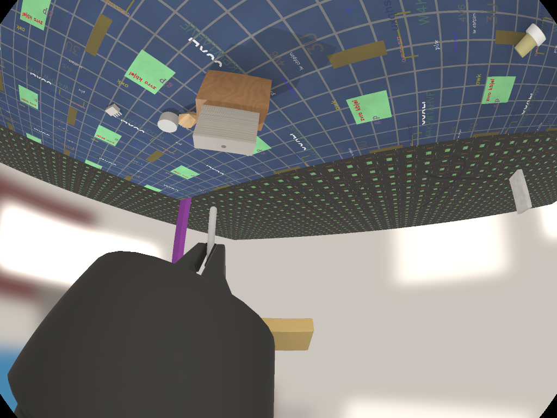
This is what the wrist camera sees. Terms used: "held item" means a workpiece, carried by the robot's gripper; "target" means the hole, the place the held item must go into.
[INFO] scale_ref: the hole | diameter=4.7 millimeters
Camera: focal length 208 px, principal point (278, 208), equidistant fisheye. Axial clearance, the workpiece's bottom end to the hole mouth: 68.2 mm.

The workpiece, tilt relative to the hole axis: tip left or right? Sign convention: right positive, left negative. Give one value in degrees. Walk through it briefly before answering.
Tip at (213, 206)
20 mm back along its center line: (211, 238)
If it were straight, that would be at (209, 238)
The difference has a component of 1.4 px right
At about 1.64 px/mm, that's 1.4 / 1.64 = 0.9 mm
Its back end leans asin(0.9 / 20) = 3° that way, so its tip points left
So: -3
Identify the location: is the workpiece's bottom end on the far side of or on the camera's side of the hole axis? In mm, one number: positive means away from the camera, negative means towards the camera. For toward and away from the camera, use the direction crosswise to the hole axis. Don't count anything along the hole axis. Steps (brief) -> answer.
Tip at (213, 206), hole at (223, 146)
Gap along the axis ≈ 68.2 mm
Pushed straight in, it lands at (229, 121)
Its miss has a component of 26.2 px towards the camera
Scale that way ≈ 0.69 px/mm
Offset = 26.2 / 0.69 = 38.0 mm
So: -38.0
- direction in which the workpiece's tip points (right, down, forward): [0.01, -0.97, 0.26]
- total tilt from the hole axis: 3°
